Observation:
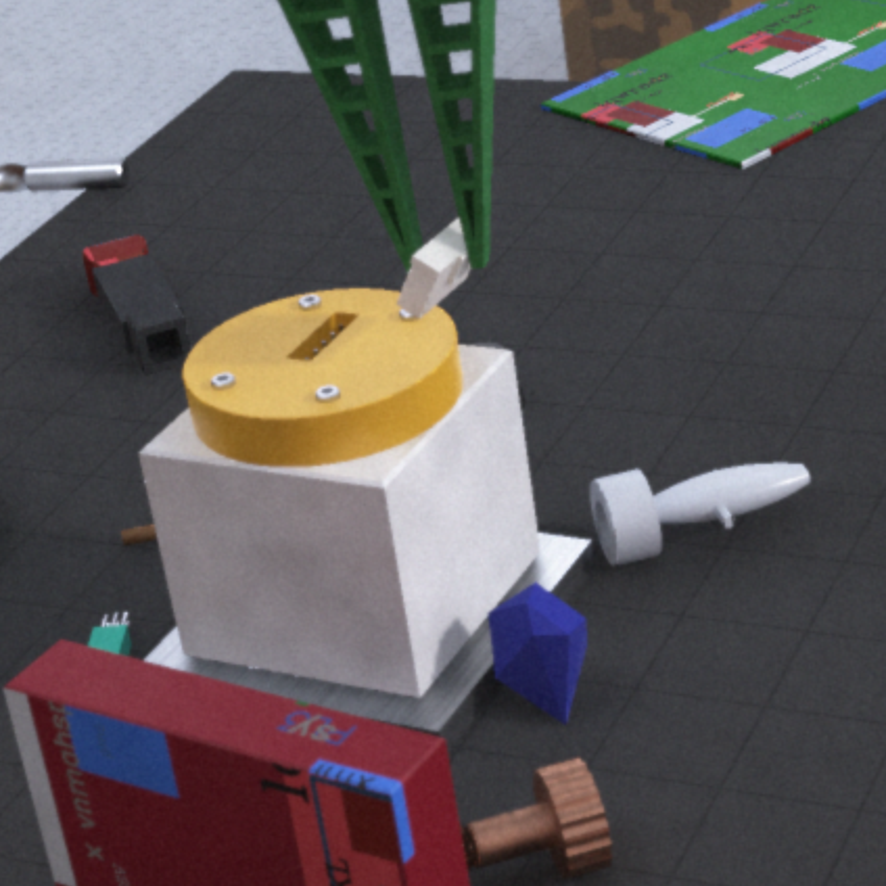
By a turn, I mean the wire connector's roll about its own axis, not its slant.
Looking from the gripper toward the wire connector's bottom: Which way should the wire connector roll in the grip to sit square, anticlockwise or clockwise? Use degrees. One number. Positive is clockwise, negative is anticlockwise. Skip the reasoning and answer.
-16.2
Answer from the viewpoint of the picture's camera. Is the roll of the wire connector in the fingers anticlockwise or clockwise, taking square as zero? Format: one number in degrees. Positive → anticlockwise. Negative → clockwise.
-16.2
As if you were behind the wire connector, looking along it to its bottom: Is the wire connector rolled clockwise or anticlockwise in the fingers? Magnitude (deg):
16.2 deg clockwise
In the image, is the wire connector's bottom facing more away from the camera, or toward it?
Away
